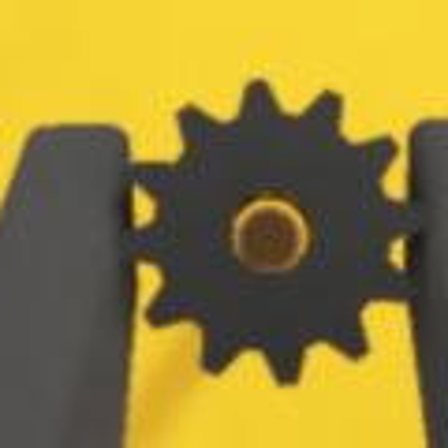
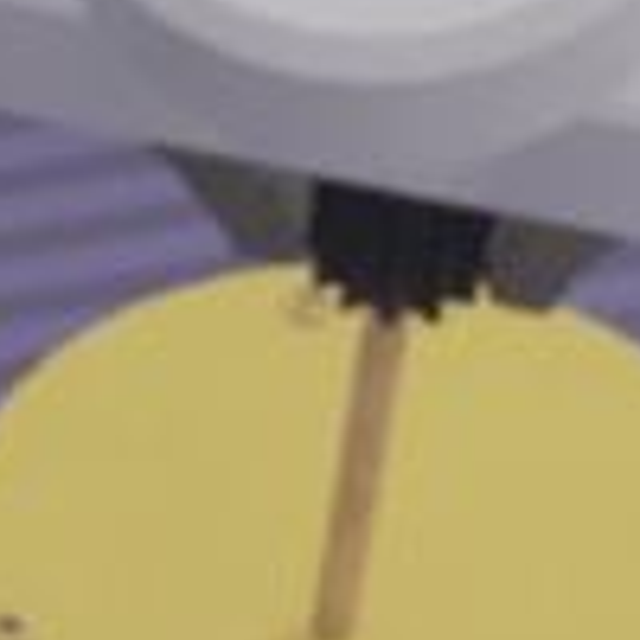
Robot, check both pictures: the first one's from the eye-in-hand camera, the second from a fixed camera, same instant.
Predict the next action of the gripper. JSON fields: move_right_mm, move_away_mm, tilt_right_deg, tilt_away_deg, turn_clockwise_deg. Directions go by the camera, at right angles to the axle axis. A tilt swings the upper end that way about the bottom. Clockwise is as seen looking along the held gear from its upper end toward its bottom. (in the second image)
{"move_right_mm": 0.0, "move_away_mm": -0.1, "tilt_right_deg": 0, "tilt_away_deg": 0, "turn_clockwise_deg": 0}
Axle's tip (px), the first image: (269, 238)
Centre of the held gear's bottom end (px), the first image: (269, 236)
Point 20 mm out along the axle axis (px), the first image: (270, 235)
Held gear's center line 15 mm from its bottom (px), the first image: (271, 233)
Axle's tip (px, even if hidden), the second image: (393, 285)
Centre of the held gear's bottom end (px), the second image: (397, 259)
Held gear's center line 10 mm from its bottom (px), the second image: (408, 199)
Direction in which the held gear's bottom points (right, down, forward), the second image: [-0.01, 0.55, 0.84]
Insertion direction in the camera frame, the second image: [0.00, 0.55, 0.84]
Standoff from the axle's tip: 4.2 mm
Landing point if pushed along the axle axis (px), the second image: (393, 284)
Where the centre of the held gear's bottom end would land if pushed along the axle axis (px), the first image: (269, 237)
